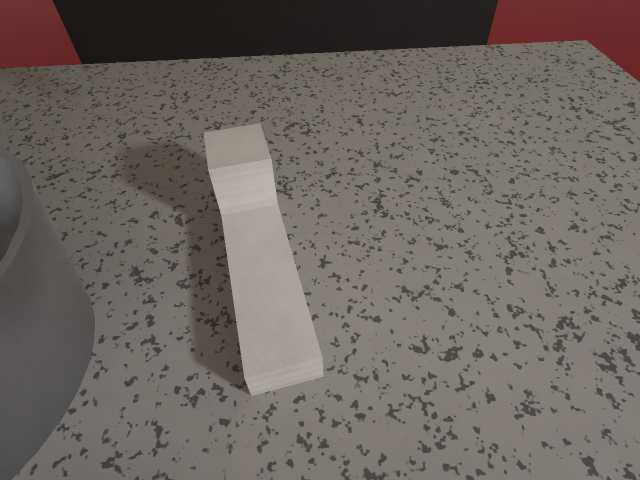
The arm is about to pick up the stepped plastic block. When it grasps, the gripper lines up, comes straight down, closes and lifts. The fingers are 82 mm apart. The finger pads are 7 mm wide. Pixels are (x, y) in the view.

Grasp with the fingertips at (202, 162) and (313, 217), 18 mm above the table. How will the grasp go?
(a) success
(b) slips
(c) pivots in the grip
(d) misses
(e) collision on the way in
a
